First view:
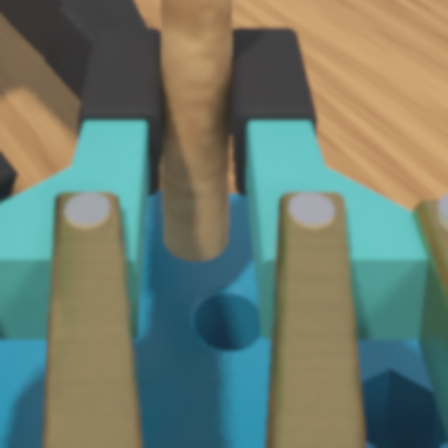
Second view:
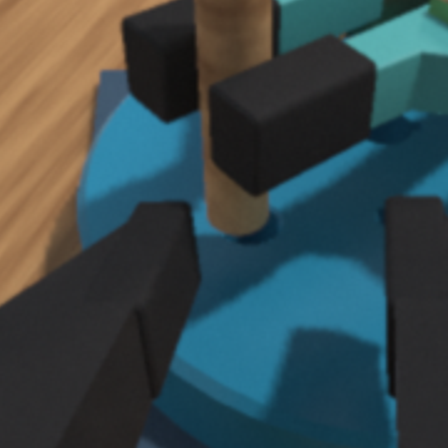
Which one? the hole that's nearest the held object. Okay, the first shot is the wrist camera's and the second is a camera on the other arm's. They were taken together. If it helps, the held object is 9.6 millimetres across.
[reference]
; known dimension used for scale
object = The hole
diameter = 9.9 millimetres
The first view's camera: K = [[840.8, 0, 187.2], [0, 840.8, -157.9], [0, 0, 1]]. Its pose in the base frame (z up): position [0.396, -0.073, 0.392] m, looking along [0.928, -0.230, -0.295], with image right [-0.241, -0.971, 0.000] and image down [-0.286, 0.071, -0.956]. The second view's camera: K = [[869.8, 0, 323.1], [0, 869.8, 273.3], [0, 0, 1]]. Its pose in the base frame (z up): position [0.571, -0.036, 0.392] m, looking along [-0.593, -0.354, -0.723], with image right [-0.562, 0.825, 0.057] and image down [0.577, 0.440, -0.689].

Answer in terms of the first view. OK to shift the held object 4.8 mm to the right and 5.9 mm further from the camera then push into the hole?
Not yet. That move goes the wrong way. Shift the held object 4.8 mm to the right and 5.9 mm nearer to the camera. Then push it straight in.
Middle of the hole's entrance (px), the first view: (228, 317)
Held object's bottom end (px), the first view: (195, 236)
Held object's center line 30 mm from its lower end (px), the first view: (196, 56)
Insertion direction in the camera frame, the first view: [0.00, 0.96, 0.29]
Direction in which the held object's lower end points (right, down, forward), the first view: [0.00, 0.96, 0.29]
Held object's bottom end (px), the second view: (237, 213)
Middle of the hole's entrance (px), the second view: (249, 221)
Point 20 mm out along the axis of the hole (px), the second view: (249, 125)
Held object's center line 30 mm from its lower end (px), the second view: (234, 42)
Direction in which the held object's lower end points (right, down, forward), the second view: [-0.06, 0.69, 0.72]
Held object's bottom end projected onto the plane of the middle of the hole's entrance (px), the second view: (238, 253)
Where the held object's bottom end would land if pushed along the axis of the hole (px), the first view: (195, 283)
